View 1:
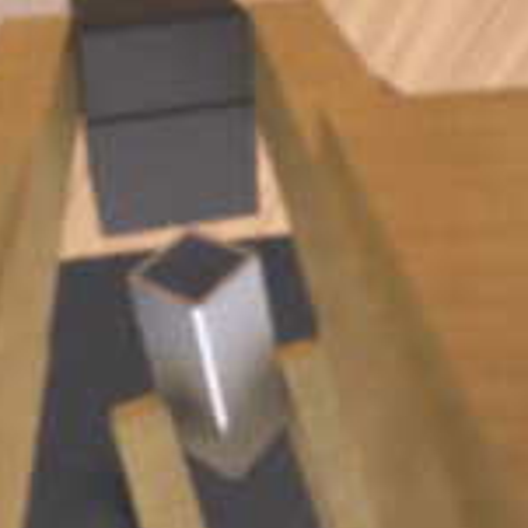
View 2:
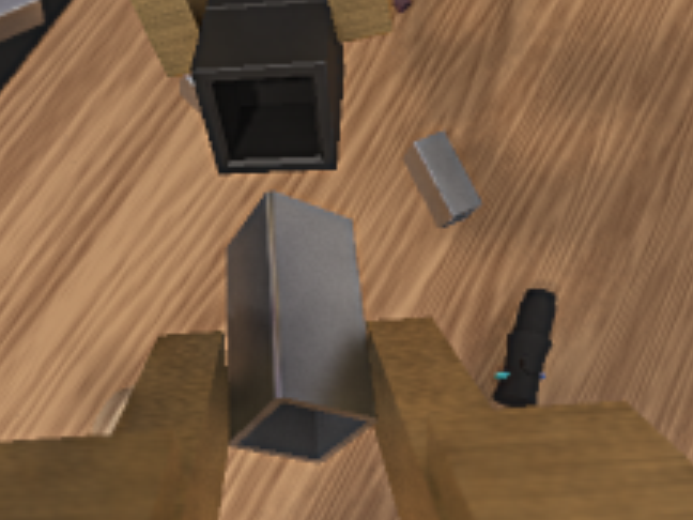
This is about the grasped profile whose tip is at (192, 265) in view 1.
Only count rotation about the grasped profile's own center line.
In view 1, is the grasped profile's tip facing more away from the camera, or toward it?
toward

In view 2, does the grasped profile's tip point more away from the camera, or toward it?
away

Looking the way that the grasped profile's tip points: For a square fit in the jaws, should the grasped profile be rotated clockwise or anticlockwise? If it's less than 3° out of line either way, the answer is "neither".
anticlockwise

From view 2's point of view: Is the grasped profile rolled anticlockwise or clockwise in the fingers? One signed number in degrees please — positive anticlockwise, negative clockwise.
-32

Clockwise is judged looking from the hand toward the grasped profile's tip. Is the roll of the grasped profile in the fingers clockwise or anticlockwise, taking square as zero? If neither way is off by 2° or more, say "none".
clockwise
